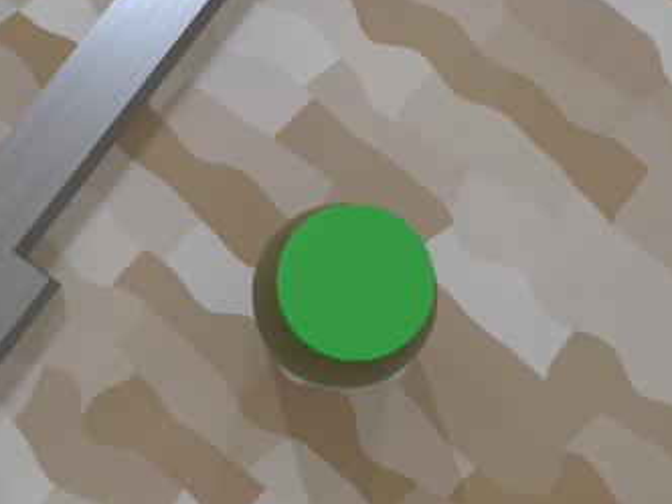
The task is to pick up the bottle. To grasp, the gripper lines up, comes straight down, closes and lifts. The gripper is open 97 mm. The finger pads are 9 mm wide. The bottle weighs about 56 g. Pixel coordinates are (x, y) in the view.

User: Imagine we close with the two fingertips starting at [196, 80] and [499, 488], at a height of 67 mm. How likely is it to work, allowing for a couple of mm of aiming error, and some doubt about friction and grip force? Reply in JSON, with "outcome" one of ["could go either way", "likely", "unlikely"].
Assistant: {"outcome": "likely"}
